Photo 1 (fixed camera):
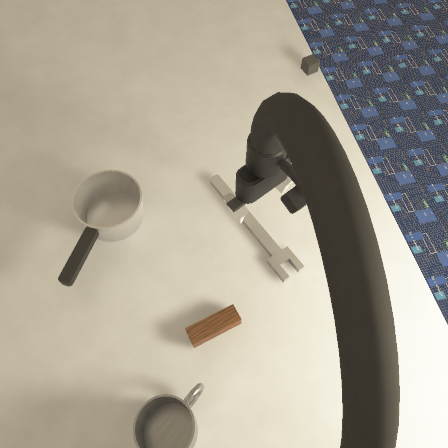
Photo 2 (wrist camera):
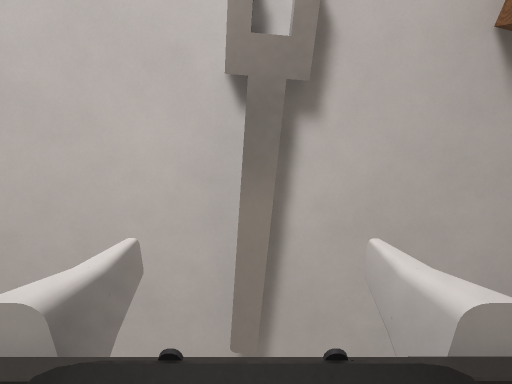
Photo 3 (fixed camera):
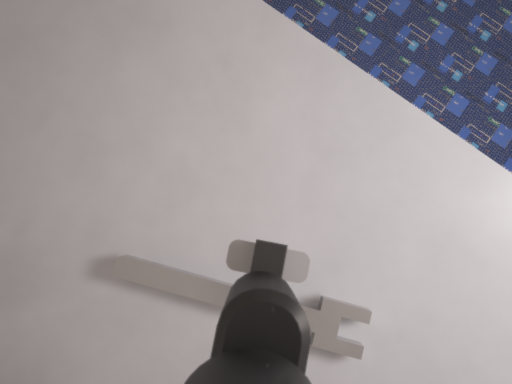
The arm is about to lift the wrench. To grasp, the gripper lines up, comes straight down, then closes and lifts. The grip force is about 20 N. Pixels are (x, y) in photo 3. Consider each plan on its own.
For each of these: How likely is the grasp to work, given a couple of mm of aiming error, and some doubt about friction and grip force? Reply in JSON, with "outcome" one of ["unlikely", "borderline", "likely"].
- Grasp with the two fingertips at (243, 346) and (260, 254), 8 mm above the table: {"outcome": "likely"}
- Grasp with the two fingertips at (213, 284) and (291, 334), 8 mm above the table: {"outcome": "unlikely"}
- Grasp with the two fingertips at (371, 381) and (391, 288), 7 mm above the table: {"outcome": "unlikely"}
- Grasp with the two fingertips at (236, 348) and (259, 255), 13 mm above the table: {"outcome": "borderline"}
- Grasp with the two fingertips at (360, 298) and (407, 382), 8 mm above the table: {"outcome": "unlikely"}
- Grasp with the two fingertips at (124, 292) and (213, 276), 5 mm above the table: {"outcome": "unlikely"}
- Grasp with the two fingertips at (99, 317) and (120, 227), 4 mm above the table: {"outcome": "unlikely"}
